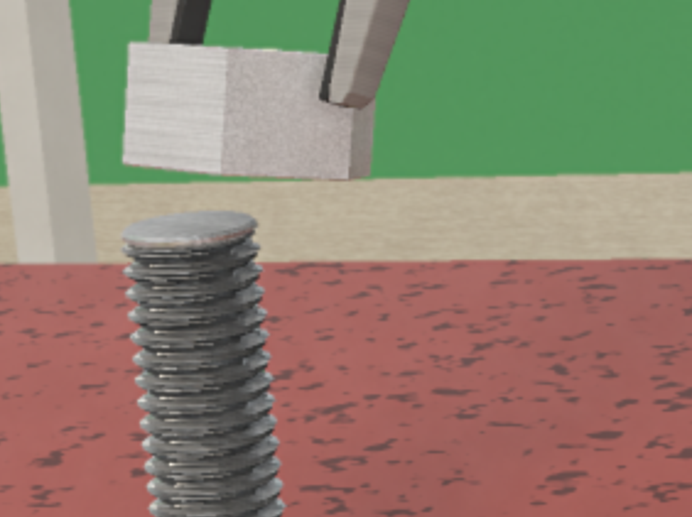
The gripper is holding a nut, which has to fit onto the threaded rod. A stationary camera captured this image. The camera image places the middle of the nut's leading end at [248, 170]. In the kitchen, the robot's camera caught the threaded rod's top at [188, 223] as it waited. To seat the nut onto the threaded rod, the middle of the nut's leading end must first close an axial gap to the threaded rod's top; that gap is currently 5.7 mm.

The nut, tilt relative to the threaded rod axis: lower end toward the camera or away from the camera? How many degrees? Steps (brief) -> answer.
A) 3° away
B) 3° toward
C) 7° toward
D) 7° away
If it were straight, the nut would be seen about 80° from end-on
It's seen about 87° from end-on
Its tail end leans 87 - 80 = 7° away from the camera, so its lower end points toward the camera
Answer: C
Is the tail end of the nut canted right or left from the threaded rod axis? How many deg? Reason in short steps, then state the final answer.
Lower end at [248, 170]
10 mm back along its center line: [252, 99]
If it were straight, that would be at [241, 100]
The difference has a component of 11.2 px right
At about 7.09 px/mm, that's 11.2 / 7.09 = 1.6 mm
Its tail end leans asin(1.6 / 10) = 9° that way, so its lower end points left
Answer: Right, 9°
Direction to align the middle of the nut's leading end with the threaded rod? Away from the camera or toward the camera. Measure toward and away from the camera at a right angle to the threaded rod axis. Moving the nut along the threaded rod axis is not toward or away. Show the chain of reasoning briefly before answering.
Lower end at [248, 170], threaded rod at [188, 223]
Gap along the axis ≈ 5.7 mm
Pushed straight on, it lands at [251, 210]
Its miss has a component of 7.1 px away from the camera
Scale that way ≈ 1.31 px/mm
Offset = 7.1 / 1.31 = 5.4 mm
Answer: Toward
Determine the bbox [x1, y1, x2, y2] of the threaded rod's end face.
[125, 210, 252, 237]
